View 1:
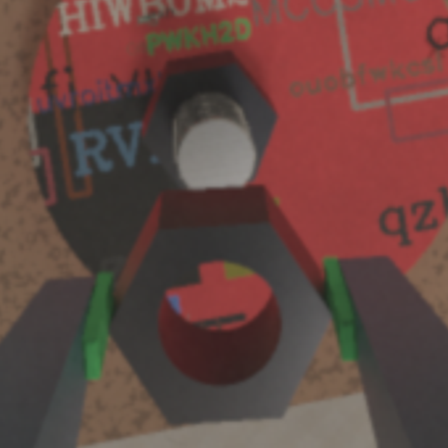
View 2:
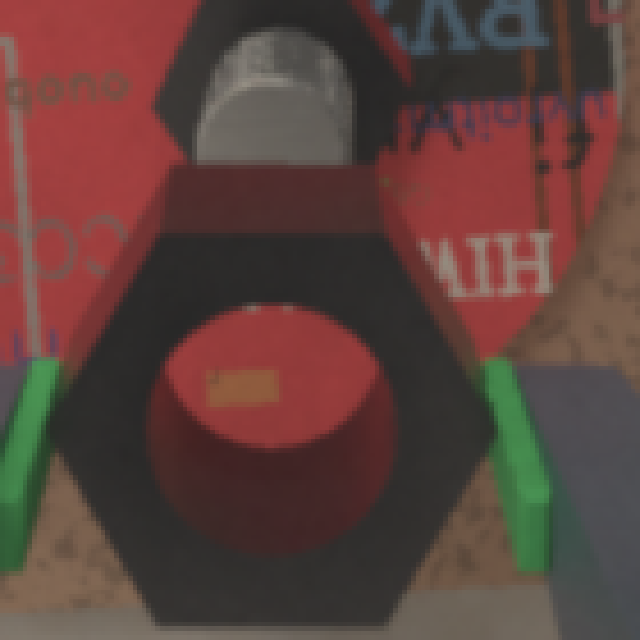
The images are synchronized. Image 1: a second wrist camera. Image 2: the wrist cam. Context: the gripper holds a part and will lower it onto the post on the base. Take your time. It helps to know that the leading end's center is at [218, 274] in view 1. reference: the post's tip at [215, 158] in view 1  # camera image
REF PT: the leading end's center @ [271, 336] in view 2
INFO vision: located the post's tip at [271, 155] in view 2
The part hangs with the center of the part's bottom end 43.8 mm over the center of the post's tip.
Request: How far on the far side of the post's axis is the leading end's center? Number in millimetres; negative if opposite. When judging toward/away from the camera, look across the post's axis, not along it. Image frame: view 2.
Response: -1.9
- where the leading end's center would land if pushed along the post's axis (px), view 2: [294, 139]
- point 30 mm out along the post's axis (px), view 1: [227, 222]
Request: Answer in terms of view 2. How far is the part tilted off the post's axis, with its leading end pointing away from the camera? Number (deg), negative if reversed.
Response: 1
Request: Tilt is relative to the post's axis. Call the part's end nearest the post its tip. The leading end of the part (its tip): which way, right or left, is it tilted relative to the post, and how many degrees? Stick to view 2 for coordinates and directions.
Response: Left, 3°
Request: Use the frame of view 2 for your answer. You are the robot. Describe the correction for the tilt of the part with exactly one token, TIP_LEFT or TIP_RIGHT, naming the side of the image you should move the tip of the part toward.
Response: TIP_RIGHT
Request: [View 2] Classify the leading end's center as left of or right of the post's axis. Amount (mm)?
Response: right, 2.1 mm
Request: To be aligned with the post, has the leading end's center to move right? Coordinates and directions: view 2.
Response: no
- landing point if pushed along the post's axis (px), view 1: [204, 168]
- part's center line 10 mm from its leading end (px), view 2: [271, 403]
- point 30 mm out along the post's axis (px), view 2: [252, 279]
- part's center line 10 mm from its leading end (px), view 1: [219, 309]
